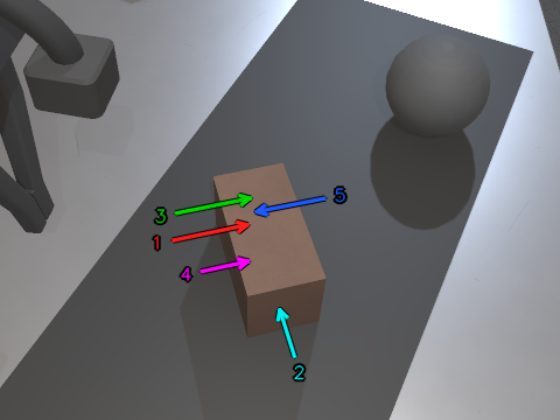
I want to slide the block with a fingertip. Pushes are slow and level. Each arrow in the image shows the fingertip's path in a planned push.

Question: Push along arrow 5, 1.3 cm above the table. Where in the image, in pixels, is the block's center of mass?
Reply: [265, 248]

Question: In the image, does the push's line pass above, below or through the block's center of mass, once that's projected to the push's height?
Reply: Above it

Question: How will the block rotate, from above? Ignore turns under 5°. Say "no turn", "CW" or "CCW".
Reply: CCW
